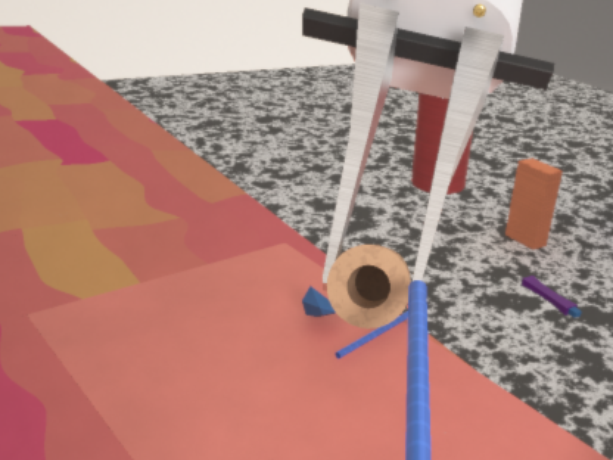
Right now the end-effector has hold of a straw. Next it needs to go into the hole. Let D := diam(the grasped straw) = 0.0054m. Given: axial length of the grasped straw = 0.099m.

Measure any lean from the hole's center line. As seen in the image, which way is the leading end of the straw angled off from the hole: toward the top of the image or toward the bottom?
top

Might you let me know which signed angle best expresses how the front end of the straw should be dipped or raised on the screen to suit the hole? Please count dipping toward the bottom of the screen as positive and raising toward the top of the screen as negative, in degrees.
+26°

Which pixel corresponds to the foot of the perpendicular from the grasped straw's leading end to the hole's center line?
(366, 288)

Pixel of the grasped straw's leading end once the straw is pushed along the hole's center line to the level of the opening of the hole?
(417, 286)

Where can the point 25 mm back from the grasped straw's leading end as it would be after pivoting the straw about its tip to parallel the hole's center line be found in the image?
(418, 293)

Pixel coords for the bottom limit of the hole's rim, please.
(368, 308)

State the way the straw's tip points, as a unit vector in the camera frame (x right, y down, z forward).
[0.01, -0.55, 0.83]

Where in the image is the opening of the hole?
(368, 286)

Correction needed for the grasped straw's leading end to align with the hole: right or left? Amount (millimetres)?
15.0 mm left

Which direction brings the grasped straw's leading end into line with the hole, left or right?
left

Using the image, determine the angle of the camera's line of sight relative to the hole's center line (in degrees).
5

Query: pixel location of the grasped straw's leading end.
(417, 287)
